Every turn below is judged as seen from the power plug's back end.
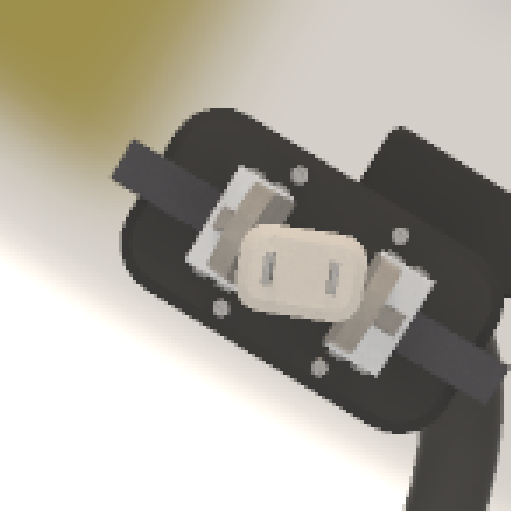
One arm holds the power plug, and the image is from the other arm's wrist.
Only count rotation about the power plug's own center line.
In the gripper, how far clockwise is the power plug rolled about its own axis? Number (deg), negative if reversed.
+22.4
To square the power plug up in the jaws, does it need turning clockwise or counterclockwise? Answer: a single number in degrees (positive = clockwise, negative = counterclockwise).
-22.4
